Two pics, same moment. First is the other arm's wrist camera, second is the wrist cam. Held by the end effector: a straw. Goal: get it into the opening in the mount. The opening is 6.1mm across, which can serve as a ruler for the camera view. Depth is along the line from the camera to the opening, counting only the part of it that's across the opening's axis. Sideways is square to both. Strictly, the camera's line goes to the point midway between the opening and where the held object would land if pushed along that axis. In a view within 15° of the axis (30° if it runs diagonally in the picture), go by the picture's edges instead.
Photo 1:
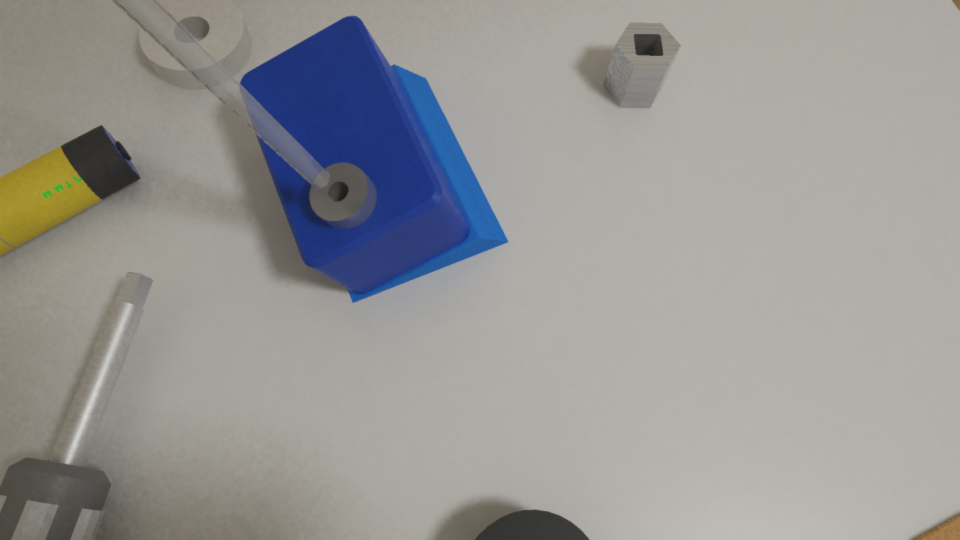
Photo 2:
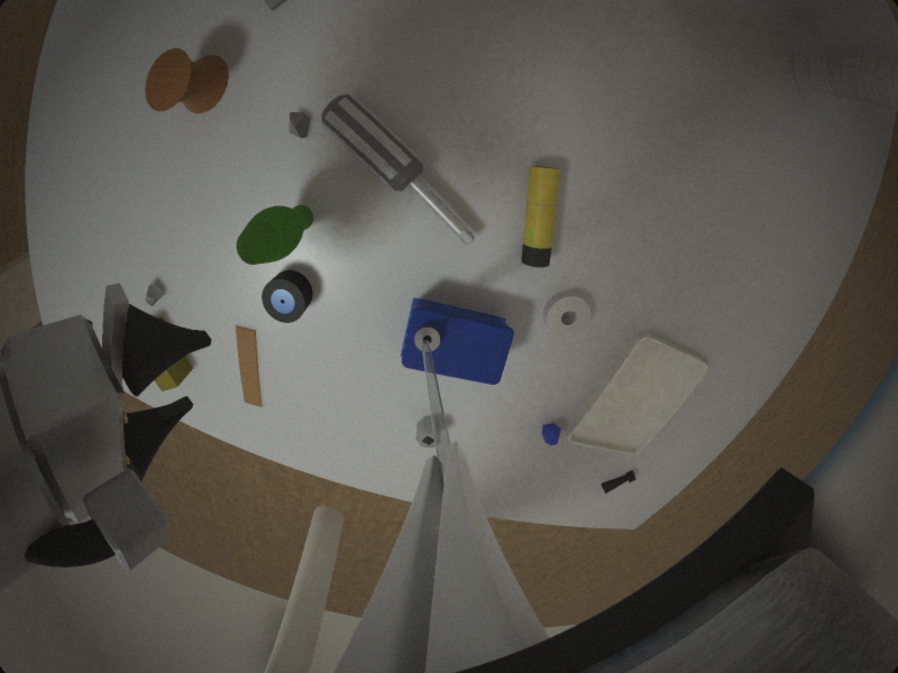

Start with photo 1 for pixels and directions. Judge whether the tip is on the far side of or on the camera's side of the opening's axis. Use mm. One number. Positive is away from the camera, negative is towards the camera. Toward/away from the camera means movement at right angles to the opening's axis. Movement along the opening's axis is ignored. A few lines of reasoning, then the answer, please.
Photo 1: tip at (320, 179), opening at (338, 191)
Photo 2: tip at (425, 343), opening at (427, 339)
Let g be the gap along the axis, d the offset away from photo 1's camera, and s the offset downward in photo 1
s ≈ 0.7 mm
In photo 1 it looks 5.4 mm out along the axis: 0.56 g + 0.83 d = 5.4
In photo 2 it looks -1.4 mm across the axis (right is positive): 1.0 d - 0.09 s = -1.4
Solving: g = 11.6 mm, d = -1.3 mm
Answer: -1.3

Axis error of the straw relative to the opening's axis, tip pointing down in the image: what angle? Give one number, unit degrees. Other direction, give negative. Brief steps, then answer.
Tip at (320, 179)
50 mm back along its center line: (201, 64)
If it were straight, that would be at (199, 73)
The difference has a component of 8.5 px up in the image
At about 5.27 px/mm, that's 8.5 / 5.27 = 1.6 mm
Its back end leans asin(1.6 / 50) = 2° that way, so its tip points down in the image
Answer: 2

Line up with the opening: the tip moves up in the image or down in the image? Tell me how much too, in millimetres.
0.7 mm up
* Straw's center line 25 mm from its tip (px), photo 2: (427, 356)
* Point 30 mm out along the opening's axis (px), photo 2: (428, 353)
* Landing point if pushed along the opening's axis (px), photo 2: (425, 339)
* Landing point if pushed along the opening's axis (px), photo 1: (339, 196)

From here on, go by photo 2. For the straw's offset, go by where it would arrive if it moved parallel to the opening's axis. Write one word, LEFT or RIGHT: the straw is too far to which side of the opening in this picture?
LEFT

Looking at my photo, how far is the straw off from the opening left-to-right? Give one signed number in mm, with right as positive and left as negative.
-1.4 mm
